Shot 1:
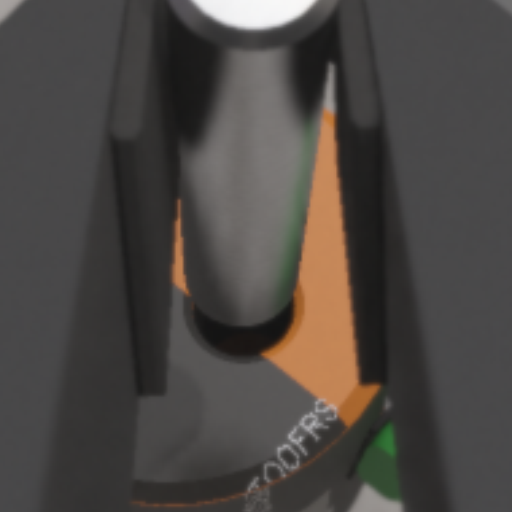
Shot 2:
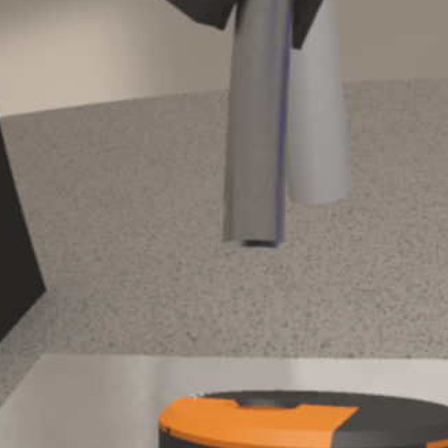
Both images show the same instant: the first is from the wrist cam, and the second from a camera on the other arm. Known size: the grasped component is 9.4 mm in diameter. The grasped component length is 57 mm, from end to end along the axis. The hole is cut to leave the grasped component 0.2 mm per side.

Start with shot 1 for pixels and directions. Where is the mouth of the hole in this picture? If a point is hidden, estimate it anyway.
[243, 304]
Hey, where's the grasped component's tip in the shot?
[241, 273]
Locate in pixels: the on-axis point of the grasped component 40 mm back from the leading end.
[248, 84]
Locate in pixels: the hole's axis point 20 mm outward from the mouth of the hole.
[239, 231]
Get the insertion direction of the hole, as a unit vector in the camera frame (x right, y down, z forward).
[0.01, 0.40, 0.92]
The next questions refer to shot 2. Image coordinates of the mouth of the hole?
[261, 404]
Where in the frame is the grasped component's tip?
[253, 249]
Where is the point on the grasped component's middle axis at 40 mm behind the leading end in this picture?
[265, 1]
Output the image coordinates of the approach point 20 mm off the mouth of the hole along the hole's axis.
[266, 265]
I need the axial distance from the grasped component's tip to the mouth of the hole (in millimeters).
22.4 mm
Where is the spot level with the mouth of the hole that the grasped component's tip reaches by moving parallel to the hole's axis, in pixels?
[248, 400]
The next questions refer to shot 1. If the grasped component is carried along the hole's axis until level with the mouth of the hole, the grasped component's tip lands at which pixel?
[246, 350]
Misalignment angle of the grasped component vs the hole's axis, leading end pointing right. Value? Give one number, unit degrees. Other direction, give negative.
-2
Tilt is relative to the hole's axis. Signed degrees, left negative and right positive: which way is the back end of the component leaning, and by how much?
+2°
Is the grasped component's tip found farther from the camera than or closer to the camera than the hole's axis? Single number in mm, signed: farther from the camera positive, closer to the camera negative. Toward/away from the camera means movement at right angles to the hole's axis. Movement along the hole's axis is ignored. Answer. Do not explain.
-4.5
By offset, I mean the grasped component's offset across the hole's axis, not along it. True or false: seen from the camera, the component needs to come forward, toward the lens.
False
